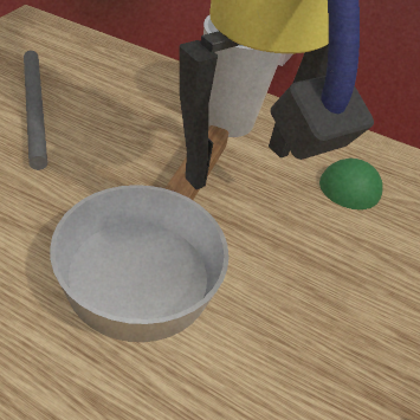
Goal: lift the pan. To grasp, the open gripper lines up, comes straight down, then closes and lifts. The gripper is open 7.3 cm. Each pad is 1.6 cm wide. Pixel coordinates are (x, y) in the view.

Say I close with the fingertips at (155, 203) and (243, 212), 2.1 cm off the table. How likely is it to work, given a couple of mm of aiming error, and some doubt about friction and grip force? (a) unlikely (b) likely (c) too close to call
a
